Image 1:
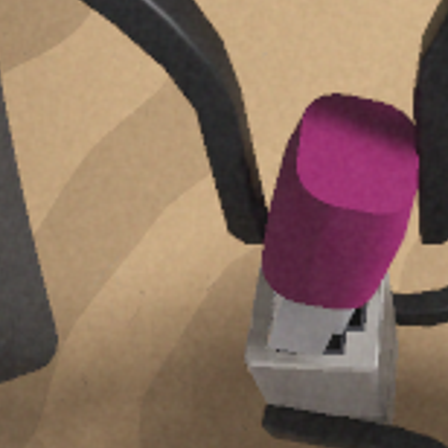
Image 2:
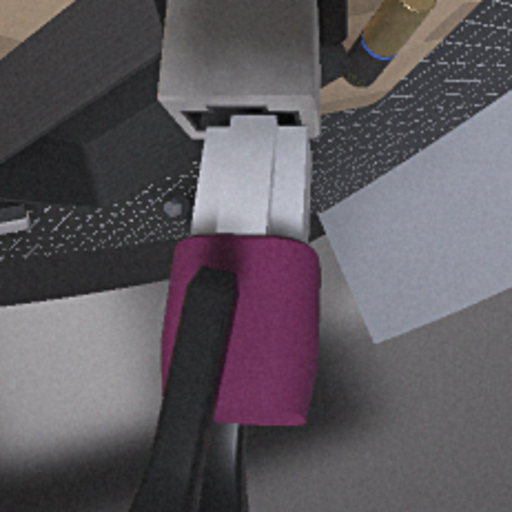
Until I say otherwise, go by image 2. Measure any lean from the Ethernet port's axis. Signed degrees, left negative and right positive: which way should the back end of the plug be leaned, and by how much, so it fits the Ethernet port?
+4°

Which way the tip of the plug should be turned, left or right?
It should be turned to the left.

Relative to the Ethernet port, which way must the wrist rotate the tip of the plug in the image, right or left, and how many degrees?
Left, 4 degrees

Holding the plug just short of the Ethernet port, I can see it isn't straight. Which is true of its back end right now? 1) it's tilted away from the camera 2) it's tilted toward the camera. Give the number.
2

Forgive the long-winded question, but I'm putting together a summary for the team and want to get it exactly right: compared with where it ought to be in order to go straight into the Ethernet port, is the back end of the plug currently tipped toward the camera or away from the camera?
Toward

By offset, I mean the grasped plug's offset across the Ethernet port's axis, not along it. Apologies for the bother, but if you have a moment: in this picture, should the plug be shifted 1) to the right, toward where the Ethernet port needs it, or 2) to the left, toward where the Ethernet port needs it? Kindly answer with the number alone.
2

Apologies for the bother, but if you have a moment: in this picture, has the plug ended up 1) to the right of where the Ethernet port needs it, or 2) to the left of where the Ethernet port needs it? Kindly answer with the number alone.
1

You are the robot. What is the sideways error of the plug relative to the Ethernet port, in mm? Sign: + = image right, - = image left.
+2.0 mm

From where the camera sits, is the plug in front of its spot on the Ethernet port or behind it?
behind
